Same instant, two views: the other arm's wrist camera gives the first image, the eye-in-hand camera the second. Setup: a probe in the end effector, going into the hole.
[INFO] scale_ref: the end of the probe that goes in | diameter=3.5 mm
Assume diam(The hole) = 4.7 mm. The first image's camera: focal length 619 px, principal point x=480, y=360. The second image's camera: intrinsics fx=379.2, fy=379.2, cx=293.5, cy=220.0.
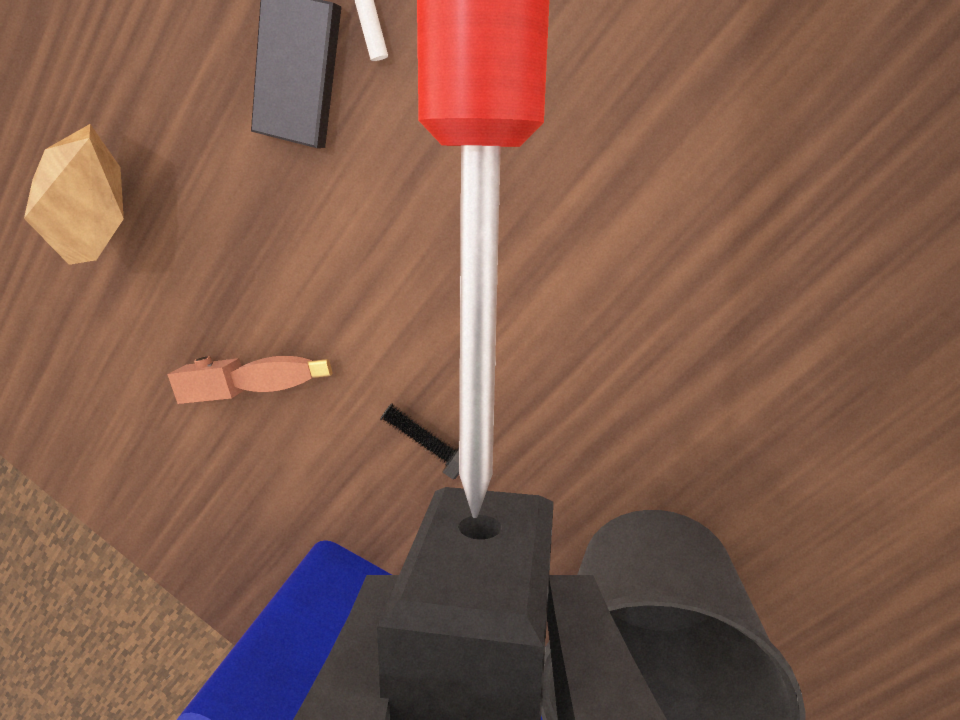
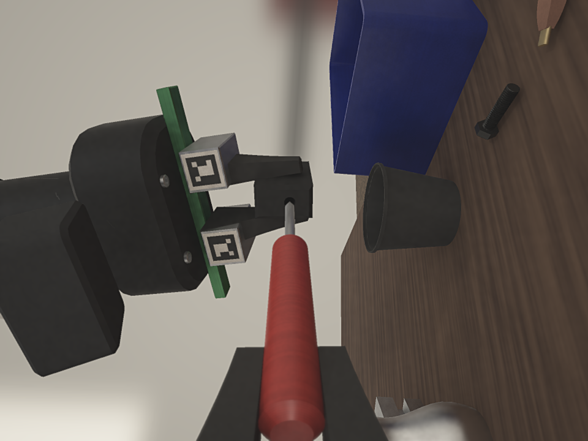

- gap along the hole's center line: 1 mm
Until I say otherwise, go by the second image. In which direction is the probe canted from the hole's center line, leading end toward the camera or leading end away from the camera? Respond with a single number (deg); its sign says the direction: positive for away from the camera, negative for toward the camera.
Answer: -0.1
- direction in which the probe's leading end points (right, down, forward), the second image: [-0.01, -0.41, 0.91]
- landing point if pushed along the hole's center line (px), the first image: x=475, y=526
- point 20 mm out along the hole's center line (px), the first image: x=483, y=350
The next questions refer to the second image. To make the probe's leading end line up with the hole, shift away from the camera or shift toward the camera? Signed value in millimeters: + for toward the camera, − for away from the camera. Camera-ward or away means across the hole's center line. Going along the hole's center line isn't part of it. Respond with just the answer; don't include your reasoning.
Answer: -1
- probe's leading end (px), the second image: x=289, y=202
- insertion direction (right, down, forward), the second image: [-0.01, -0.41, 0.91]
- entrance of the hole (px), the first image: x=480, y=526
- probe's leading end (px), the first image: x=475, y=516
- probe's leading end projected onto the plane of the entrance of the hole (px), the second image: x=289, y=201
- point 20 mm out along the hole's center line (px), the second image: x=290, y=223
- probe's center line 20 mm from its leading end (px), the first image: x=477, y=338
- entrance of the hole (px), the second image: x=289, y=202
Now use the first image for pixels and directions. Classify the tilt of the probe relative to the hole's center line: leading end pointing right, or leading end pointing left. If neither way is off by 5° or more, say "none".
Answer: none
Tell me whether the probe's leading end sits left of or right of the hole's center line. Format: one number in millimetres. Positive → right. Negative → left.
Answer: -1
